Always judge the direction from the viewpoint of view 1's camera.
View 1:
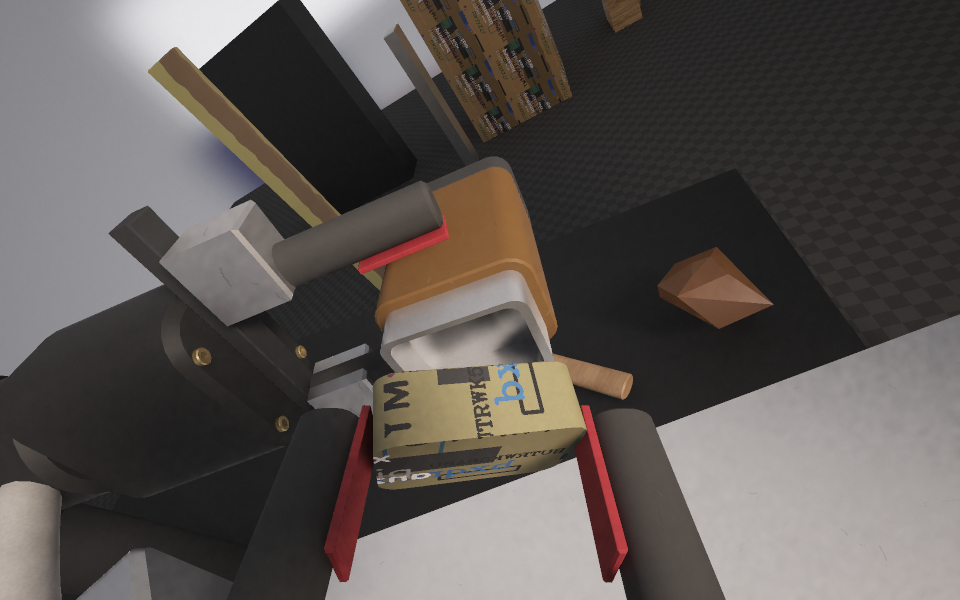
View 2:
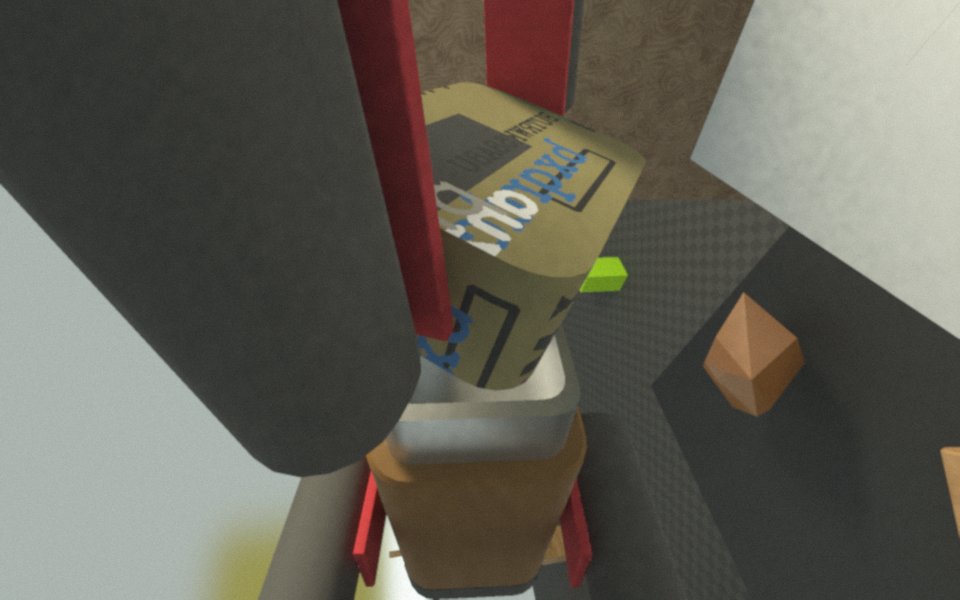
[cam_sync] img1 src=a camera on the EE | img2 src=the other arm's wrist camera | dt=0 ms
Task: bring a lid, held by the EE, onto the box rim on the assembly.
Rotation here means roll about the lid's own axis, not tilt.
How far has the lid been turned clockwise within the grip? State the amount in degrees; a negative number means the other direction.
8
